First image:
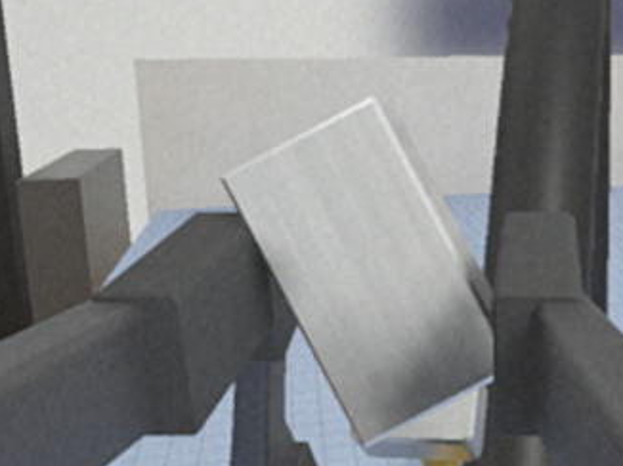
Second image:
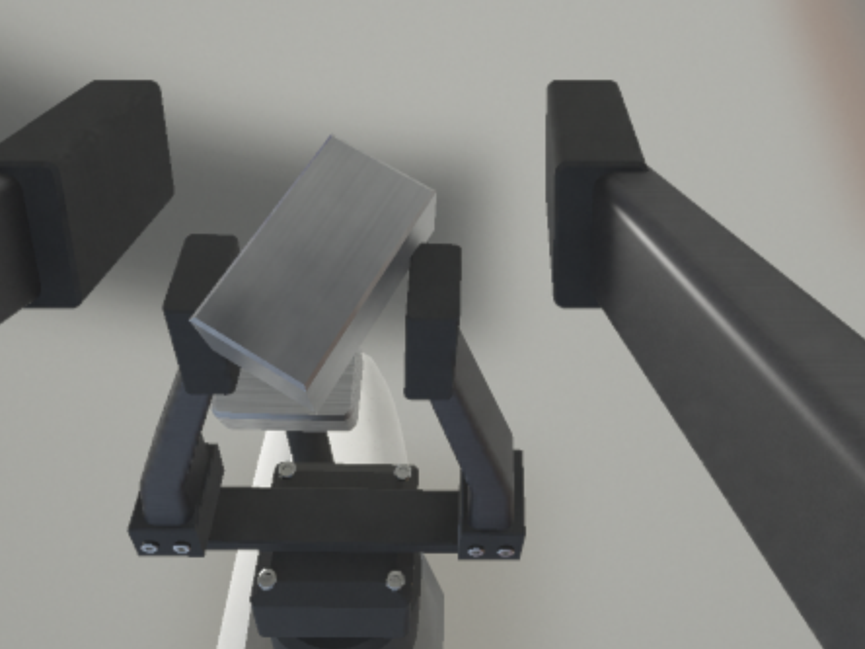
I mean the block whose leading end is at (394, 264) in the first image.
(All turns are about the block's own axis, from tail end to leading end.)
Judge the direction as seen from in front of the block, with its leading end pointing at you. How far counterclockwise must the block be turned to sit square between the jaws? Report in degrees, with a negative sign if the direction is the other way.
28
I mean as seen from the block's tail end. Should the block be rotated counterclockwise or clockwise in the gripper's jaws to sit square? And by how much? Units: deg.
Clockwise, 28°
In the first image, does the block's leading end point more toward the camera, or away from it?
Away
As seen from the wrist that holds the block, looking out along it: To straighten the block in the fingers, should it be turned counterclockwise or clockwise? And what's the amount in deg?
Clockwise, 28°
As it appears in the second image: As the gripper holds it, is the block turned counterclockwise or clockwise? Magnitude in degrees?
Clockwise, 28°
